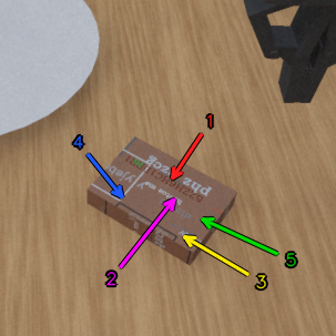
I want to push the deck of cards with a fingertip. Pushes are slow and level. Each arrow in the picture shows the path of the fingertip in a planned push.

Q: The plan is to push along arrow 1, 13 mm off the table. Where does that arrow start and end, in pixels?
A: From [201, 134] to [172, 177]

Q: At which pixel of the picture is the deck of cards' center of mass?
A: [161, 197]

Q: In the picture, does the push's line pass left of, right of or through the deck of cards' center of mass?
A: Through it

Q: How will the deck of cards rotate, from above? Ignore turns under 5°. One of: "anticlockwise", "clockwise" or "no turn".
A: no turn
